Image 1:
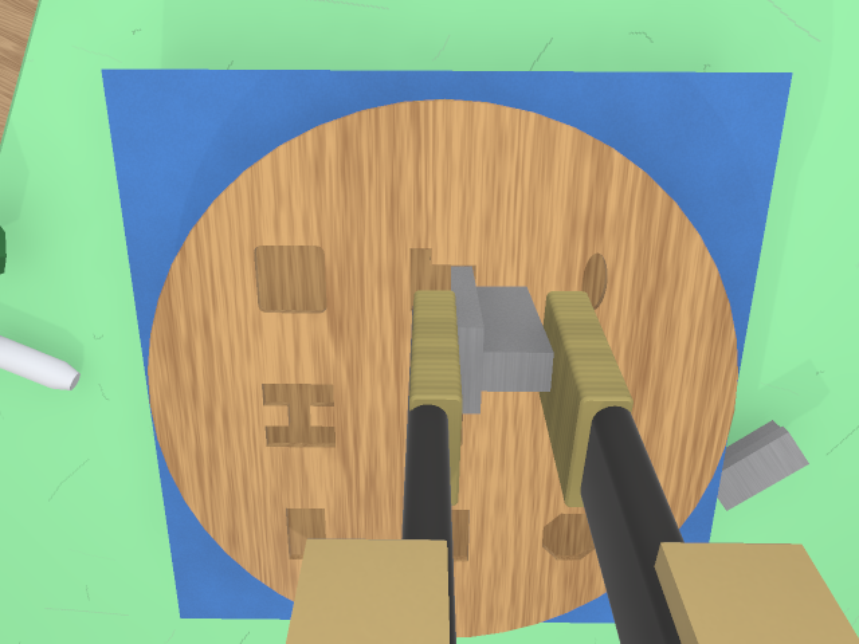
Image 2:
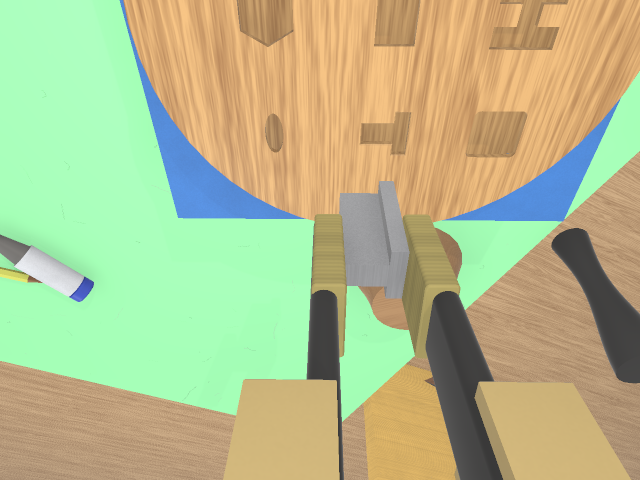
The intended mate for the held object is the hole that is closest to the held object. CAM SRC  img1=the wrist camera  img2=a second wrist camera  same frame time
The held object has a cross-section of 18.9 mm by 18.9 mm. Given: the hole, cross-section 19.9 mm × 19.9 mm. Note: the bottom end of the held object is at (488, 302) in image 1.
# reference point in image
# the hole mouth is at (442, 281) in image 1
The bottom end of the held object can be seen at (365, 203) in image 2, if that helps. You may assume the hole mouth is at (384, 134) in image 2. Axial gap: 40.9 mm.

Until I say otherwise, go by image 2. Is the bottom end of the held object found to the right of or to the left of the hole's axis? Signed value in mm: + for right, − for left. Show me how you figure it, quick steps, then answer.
Tip at (365, 203), hole at (384, 134)
Gap along the axis ≈ 40.9 mm
Pushed straight in, it lands at (359, 146)
Its miss has a component of 27.0 px left
Scale that way ≈ 2.34 px/mm
Offset = 27.0 / 2.34 = 11.5 mm
Answer: -11.5
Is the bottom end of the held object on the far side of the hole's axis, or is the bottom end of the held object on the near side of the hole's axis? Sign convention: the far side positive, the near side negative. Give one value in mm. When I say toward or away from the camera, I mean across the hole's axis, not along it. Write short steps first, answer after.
Image 2: tip at (365, 203), hole at (384, 134)
Image 1: tip at (488, 302), hole at (442, 281)
Let g be the gap along the axis, d the offset away from image 2's camera, and s the offset to the right in image 2
s ≈ -11.5 mm
In image 2 it looks 22.5 mm out along the axis: 0.49 g + 0.87 d + 0.05 s = 22.5
In image 1 it looks 6.2 mm out along the axis: 0.27 g - 0.96 d + 0.12 s = 6.2
Solving: g = 40.8 mm, d = 3.6 mm
Answer: 3.6
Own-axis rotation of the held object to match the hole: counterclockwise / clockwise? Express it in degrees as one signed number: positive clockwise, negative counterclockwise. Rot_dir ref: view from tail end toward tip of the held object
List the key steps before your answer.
Across its tip, its midline runs from (339, 202) to (390, 203)
Matched to the hole, that would run from (339, 202) to (390, 203)
So it's rolled about 0°
Answer: 0
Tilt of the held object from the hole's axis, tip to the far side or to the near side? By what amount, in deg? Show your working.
If it were straight, the held object would be seen about 37° from end-on
It's seen about 34° from end-on
Its tail end leans 37 - 34 = 3° to the near side, so its tip points to the far side
Answer: Far side, 3°
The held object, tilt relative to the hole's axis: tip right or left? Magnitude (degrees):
Left, 1°
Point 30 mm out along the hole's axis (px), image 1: (444, 311)
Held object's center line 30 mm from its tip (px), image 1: (499, 352)
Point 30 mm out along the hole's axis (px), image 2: (392, 173)
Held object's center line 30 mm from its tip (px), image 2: (371, 256)
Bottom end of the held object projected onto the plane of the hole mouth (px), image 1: (477, 263)
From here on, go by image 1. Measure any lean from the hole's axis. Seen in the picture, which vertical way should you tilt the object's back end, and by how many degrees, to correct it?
Up, 3°
